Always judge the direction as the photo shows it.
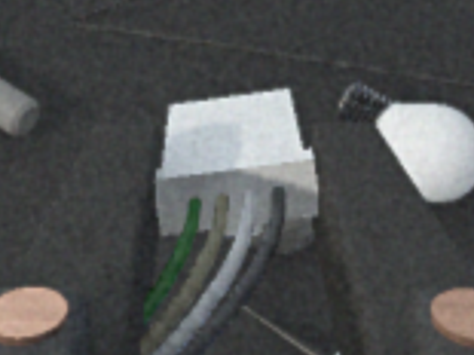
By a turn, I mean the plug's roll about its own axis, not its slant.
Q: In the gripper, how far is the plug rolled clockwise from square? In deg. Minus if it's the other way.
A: -8
